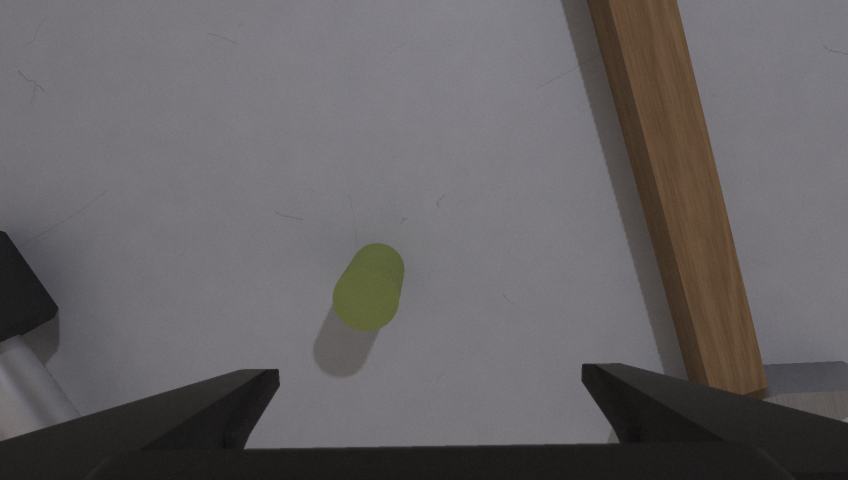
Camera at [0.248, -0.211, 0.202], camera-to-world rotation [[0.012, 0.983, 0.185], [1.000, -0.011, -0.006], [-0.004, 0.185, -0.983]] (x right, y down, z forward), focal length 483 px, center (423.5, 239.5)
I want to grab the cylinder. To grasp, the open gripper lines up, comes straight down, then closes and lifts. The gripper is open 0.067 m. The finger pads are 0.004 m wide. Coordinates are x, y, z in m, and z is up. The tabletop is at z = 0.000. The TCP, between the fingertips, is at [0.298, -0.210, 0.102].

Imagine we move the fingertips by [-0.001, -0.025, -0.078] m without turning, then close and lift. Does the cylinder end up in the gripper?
Yes.
